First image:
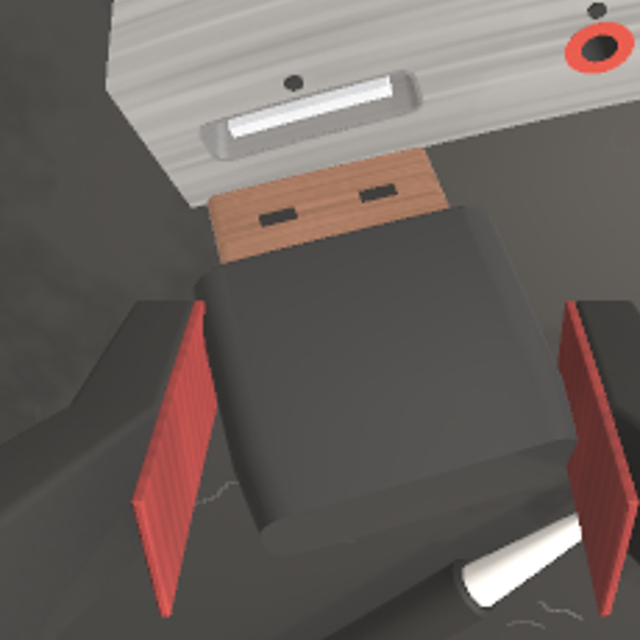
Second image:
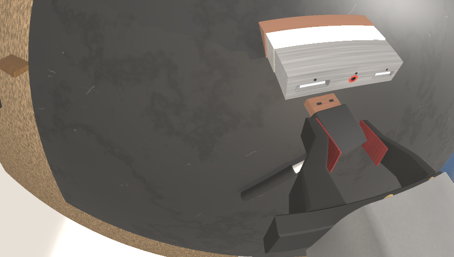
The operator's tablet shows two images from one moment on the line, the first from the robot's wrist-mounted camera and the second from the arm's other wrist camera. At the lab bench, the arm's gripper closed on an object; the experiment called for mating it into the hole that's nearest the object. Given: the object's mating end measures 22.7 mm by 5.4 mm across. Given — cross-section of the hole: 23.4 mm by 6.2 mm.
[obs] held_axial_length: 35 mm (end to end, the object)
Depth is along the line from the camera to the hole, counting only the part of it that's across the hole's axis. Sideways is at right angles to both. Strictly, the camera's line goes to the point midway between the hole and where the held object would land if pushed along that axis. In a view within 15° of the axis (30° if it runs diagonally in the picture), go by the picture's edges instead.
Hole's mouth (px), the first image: [310, 116]
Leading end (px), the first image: [318, 186]
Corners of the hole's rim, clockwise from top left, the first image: [199, 128], [409, 70], [421, 107], [219, 161]
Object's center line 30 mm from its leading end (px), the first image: [404, 446]
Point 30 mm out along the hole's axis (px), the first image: [338, 362]
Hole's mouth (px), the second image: [313, 85]
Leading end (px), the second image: [319, 98]
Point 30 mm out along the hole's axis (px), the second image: [332, 129]
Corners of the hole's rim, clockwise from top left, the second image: [296, 85], [330, 79], [327, 85], [295, 91]
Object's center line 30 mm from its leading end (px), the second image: [345, 142]
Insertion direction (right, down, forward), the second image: [-0.13, -0.89, 0.43]
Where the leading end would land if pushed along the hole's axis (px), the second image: [313, 85]
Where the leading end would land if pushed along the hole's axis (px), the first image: [310, 116]
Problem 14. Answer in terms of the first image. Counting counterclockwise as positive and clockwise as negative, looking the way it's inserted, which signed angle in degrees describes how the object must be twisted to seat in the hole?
13.3°
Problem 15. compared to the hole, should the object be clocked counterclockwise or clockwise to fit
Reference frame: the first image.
counterclockwise
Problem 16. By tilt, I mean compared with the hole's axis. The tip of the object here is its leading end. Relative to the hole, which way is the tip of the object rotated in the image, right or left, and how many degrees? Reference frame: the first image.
Left, 9.2 degrees
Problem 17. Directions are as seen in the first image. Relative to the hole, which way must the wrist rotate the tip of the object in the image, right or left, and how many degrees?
Right, 9.2 degrees
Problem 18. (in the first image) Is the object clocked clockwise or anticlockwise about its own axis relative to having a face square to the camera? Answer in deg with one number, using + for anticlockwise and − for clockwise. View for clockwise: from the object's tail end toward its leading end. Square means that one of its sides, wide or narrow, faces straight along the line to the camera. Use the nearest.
-7.9
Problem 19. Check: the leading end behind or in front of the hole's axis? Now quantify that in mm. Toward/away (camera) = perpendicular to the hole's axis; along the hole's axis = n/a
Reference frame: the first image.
0.0 mm
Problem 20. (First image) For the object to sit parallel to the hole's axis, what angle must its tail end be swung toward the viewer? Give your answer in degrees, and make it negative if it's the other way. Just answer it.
-2.2
